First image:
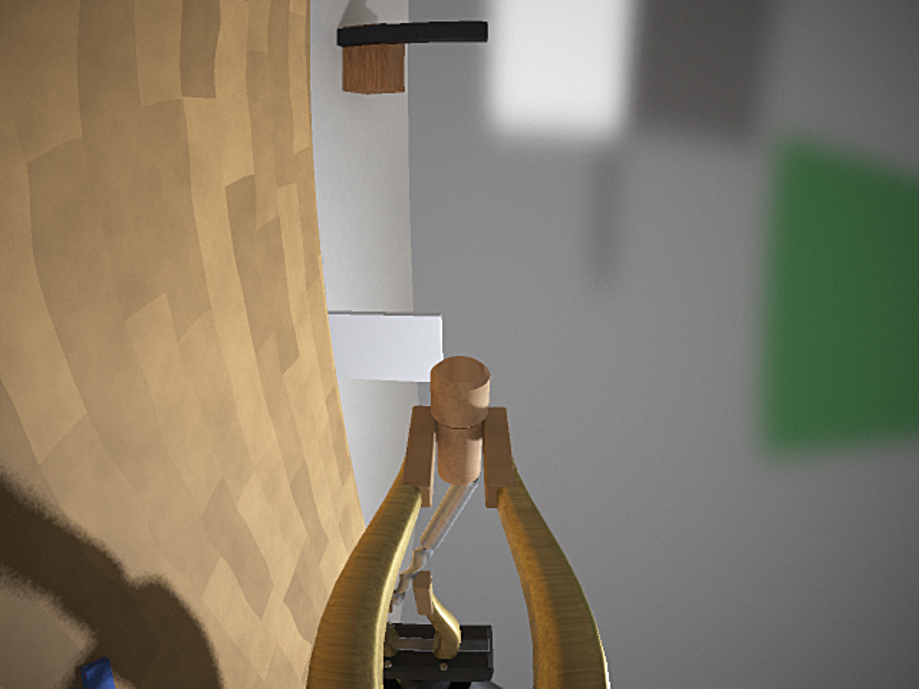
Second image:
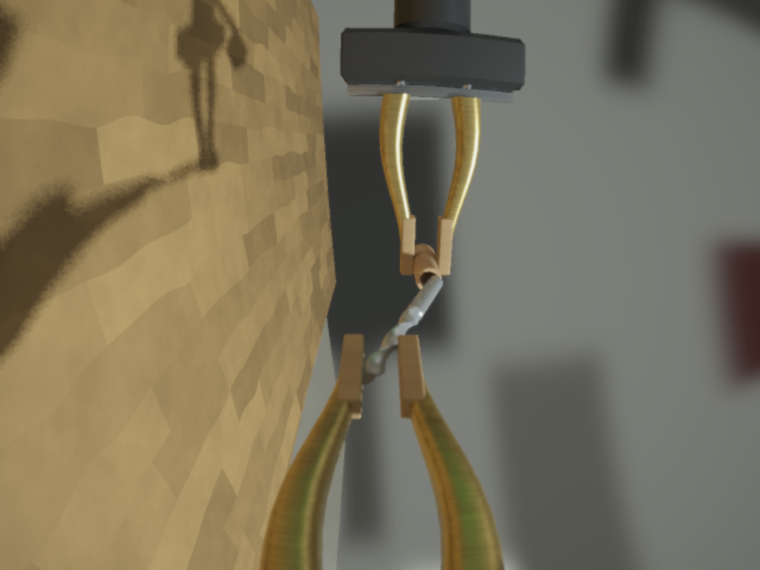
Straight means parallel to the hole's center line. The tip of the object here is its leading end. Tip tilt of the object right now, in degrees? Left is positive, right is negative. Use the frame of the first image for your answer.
-21°
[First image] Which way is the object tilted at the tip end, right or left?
Right
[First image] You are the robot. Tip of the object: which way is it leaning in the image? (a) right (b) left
a
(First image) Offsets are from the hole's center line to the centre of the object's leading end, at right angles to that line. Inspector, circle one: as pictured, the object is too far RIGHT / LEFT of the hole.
Right
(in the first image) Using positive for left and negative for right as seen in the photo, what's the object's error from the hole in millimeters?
-3.6 mm
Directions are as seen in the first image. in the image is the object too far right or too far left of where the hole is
too far right
